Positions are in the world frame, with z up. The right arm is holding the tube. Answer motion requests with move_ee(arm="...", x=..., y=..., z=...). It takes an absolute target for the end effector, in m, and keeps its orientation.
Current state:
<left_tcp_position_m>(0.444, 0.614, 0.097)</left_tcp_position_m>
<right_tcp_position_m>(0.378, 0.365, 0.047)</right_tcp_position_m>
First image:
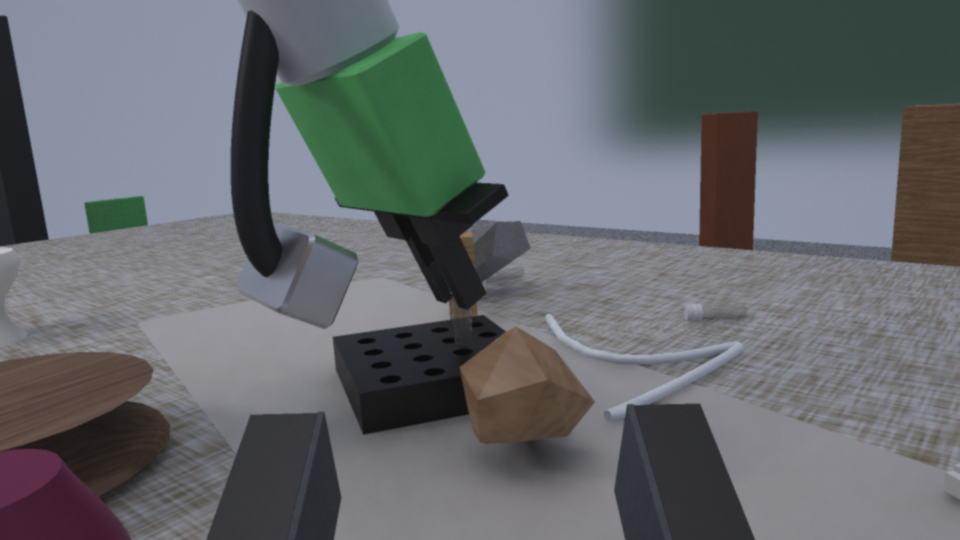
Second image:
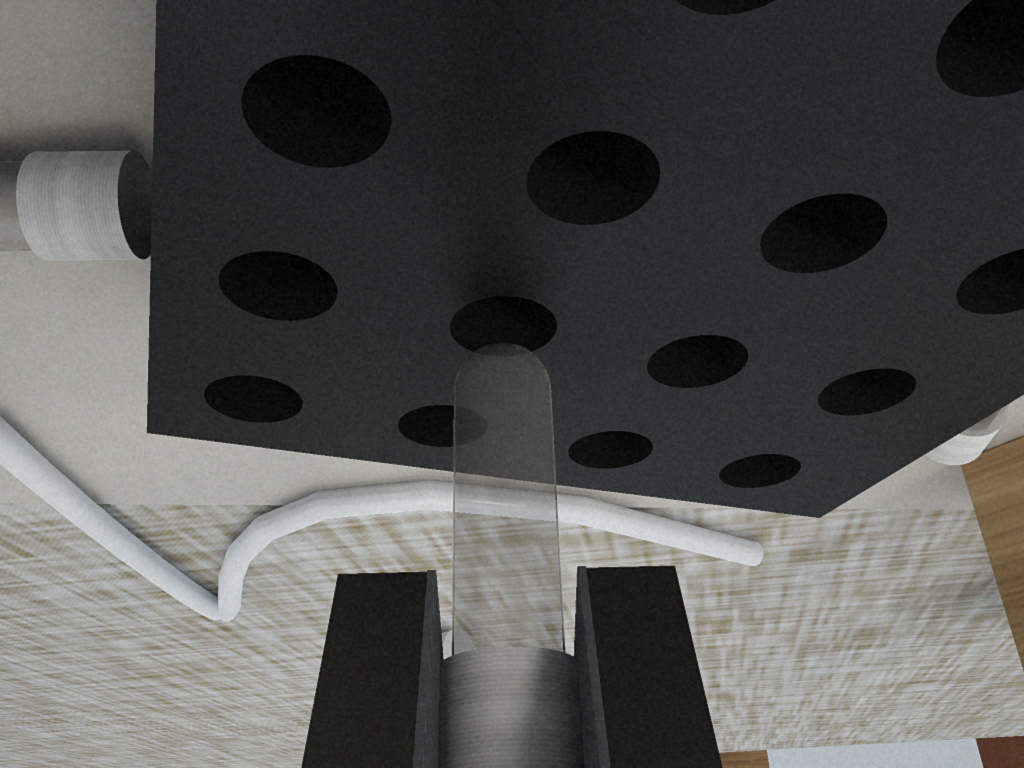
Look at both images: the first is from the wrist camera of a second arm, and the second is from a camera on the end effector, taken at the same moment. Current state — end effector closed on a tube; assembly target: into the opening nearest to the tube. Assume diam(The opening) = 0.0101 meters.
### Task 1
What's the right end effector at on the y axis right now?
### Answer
0.365 m
